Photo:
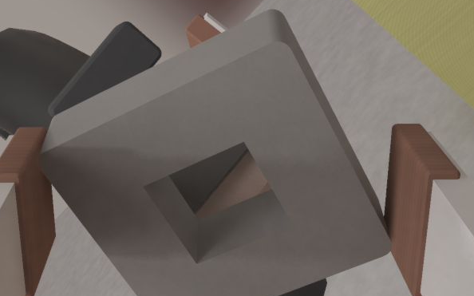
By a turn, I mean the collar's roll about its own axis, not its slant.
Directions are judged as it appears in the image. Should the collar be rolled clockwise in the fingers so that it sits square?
Yes
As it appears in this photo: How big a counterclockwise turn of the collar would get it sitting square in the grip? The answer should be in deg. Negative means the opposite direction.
-28
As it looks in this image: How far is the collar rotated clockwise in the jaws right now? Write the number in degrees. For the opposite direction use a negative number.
-28
